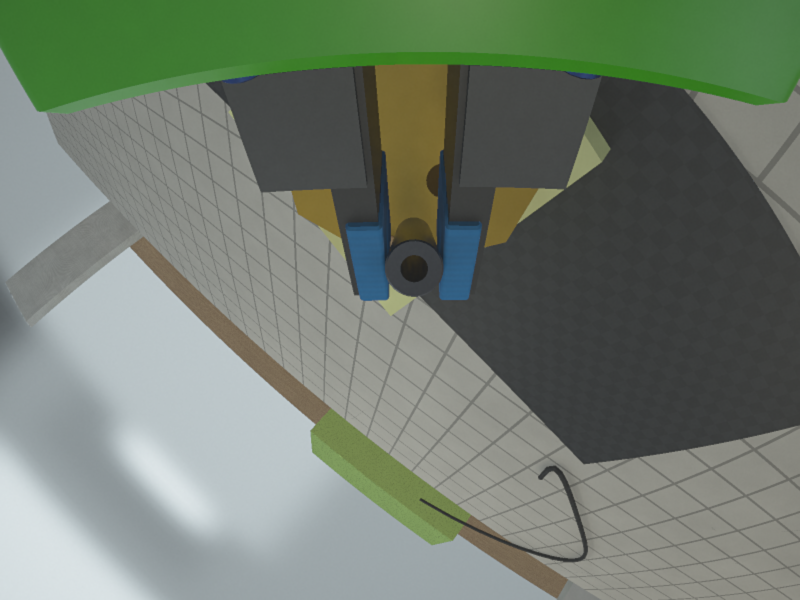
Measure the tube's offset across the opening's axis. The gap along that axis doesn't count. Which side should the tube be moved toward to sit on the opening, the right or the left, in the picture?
right
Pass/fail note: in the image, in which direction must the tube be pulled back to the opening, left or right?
Right
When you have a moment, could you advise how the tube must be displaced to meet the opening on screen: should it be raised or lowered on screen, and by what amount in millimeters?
Raised, 16 mm
